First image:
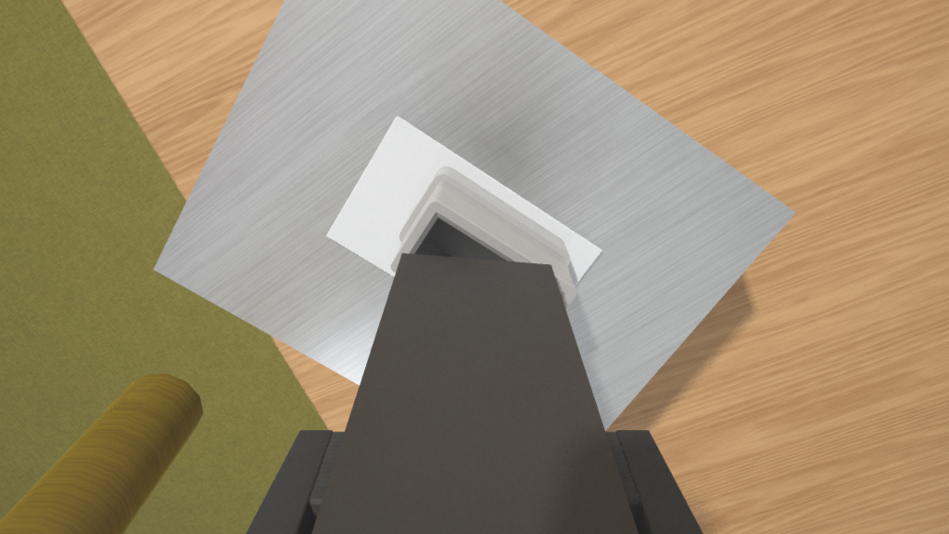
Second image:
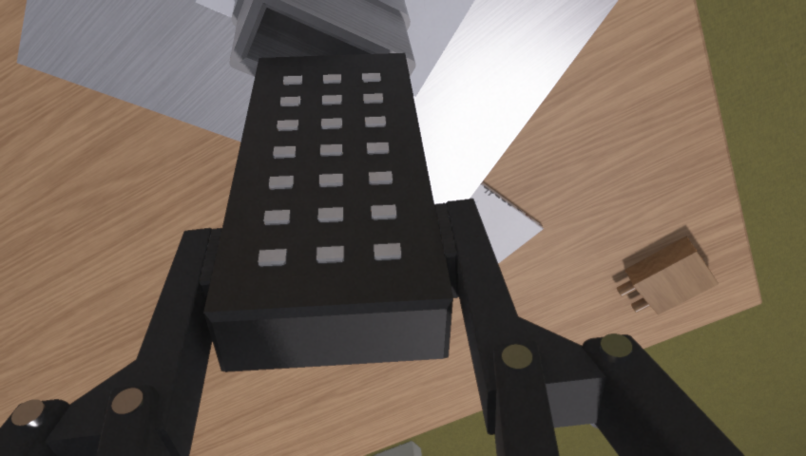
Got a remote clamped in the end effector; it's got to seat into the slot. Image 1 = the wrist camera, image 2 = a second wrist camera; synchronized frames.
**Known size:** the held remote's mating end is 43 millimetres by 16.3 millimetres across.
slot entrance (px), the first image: [483, 280]
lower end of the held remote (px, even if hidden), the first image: [474, 282]
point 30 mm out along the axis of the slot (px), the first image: [482, 322]
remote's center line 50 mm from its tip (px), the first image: [474, 376]
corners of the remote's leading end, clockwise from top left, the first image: [406, 255], [545, 266], [539, 308], [404, 298]
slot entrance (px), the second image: [324, 64]
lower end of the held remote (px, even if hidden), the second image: [334, 78]
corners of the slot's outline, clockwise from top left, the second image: [266, 9], [399, 68], [374, 112], [245, 59]
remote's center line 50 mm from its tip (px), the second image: [333, 172]
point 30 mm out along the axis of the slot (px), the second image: [326, 116]
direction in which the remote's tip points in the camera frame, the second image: [-0.07, -0.64, 0.76]
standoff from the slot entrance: 6.6 mm
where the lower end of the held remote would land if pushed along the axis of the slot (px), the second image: [333, 68]
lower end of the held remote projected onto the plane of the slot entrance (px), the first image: [475, 275]
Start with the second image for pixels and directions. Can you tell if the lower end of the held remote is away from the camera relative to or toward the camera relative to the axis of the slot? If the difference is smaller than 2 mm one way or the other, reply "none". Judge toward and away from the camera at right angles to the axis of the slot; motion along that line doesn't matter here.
none
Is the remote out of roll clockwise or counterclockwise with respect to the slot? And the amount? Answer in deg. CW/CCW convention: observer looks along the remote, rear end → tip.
counterclockwise, 28°
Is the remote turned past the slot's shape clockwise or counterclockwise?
counterclockwise
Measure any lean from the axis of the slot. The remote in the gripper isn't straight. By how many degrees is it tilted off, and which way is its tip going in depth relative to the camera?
2°, tip away from the camera
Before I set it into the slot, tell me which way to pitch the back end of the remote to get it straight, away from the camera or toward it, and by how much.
Away from the camera by 2°
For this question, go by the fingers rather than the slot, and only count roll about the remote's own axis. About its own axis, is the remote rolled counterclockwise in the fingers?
no
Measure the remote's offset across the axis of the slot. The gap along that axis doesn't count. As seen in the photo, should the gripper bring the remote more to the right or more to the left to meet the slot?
It should bring it more to the left.
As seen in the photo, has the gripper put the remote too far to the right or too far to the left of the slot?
It has put it too far to the right.
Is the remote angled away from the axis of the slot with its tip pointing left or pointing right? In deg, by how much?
right, 2°
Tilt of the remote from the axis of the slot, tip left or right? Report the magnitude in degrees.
right, 2°
